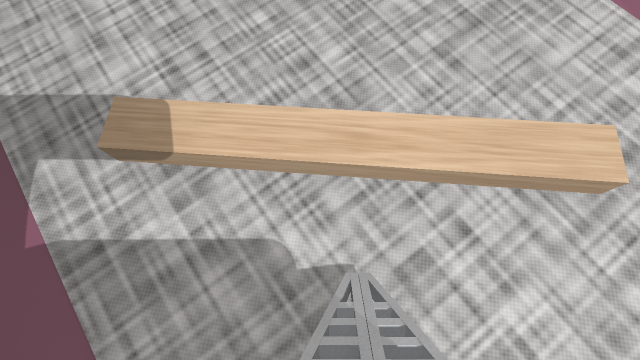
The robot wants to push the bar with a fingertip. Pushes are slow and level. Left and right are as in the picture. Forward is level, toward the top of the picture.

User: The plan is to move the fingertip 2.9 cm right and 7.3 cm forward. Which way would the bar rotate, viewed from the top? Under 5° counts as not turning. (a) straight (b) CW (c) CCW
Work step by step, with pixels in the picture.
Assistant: The push goes from (358, 278) to (417, 103).
In the picture, it goes mostly up.
The center of mass is at (351, 144).
The push's line passes right of the center of mass.
Pushing up, right of the center of mass, turns it counterclockwise.
Answer: c

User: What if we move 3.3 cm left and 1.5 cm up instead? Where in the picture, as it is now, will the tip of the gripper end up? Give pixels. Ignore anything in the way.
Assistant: (258, 276)
